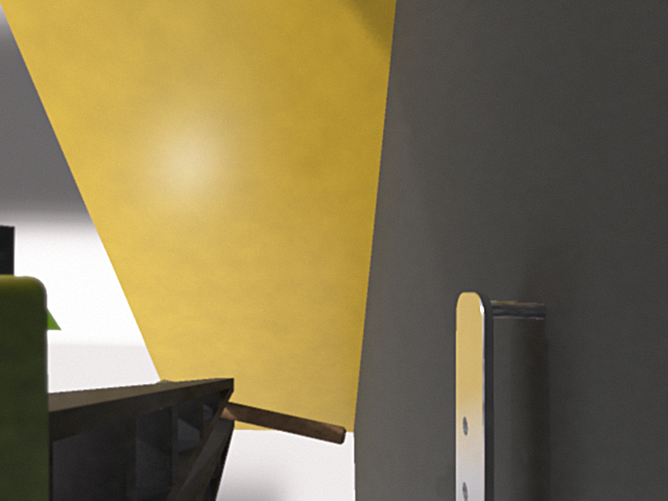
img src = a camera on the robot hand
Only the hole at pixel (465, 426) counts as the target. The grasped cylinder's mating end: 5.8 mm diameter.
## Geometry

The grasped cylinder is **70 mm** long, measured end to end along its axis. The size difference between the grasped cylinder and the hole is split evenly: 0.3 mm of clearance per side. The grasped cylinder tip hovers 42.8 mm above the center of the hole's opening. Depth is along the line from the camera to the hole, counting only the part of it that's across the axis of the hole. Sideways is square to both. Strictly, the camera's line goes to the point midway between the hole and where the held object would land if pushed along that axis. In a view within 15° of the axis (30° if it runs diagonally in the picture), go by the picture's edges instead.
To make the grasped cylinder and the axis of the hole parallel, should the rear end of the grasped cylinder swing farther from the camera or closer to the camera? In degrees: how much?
Closer, 7°
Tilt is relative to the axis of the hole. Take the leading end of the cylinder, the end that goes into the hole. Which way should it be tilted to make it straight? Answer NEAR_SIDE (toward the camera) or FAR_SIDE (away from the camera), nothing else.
FAR_SIDE
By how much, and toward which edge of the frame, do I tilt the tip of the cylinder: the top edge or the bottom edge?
10° toward the top edge
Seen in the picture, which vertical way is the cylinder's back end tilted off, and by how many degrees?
Up, 10°
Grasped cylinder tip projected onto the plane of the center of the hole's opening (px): (472, 439)
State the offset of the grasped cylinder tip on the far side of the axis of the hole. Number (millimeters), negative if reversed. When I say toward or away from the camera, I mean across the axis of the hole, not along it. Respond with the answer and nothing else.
-7.9
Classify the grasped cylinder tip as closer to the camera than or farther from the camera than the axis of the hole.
Closer
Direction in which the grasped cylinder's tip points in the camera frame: [0.97, 0.15, -0.18]
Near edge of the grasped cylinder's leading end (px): (344, 436)
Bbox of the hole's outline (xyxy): [462, 416, 467, 435]
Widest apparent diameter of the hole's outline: 19 px
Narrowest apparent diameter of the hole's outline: 5 px
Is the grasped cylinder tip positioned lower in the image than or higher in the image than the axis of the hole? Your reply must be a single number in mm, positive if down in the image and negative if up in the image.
4.1
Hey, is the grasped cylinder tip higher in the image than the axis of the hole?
No
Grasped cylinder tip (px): (345, 436)
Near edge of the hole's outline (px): (467, 426)
